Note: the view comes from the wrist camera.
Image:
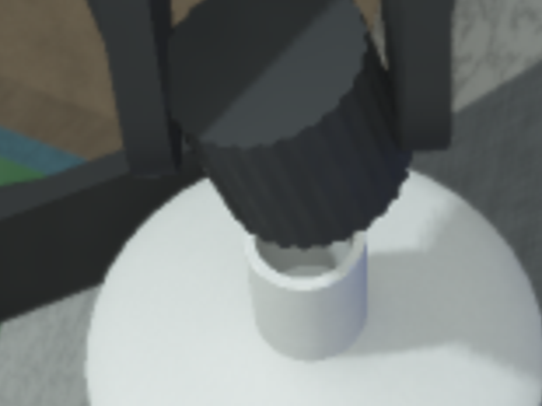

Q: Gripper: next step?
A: Swing the gripped lid's back end 14 degrees right, pivoting on its leading end. Move the gripped lid 2 mm left and 4 mm away from the camera. Then push it straight on.

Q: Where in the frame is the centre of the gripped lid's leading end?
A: [315, 162]

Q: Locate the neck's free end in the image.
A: [304, 233]

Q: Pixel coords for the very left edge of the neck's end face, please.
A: [242, 238]

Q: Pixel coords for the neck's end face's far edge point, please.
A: [300, 181]

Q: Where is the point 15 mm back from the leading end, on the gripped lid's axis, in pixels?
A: [267, 68]

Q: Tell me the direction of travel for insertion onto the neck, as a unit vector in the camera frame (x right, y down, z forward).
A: [0.08, 0.54, 0.84]

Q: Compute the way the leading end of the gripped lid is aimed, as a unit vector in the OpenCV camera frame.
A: [0.32, 0.52, 0.79]

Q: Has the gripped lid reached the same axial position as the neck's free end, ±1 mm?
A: no

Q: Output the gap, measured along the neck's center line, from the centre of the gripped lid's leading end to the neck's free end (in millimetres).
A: 19 mm

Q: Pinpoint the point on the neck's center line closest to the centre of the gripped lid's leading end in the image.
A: [295, 131]

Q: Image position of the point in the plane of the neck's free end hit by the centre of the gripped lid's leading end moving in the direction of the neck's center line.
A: [322, 262]
